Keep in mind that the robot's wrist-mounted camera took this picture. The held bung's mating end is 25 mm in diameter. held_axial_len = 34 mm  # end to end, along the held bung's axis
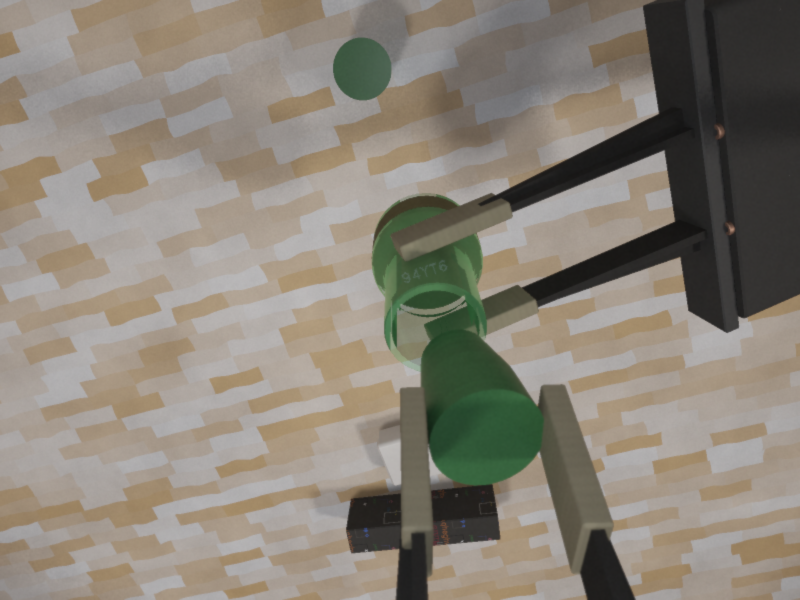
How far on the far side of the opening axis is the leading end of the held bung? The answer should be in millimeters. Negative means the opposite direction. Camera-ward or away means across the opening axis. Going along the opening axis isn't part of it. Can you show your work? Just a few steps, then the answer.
Leading end at [455, 360], opening at [435, 330]
Gap along the axis ≈ 12.3 mm
Pushed straight in, it lands at [451, 337]
Its miss has a component of 9.4 px farther from the camera
Scale that way ≈ 2.99 px/mm
Offset = 9.4 / 2.99 = 3.1 mm
So: +3.1
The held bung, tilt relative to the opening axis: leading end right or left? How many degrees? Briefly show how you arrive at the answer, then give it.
Leading end at [455, 360]
30 mm back along its center line: [483, 427]
If it were straight, that would be at [466, 429]
The difference has a component of 16.5 px right
At about 4.39 px/mm, that's 16.5 / 4.39 = 3.8 mm
Its back end leans asin(3.8 / 30) = 7° that way, so its leading end points left
So: Left, 7°
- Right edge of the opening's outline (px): [479, 324]
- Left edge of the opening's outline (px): [392, 336]
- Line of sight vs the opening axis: 29°
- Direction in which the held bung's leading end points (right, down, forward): [-0.13, -0.43, 0.89]
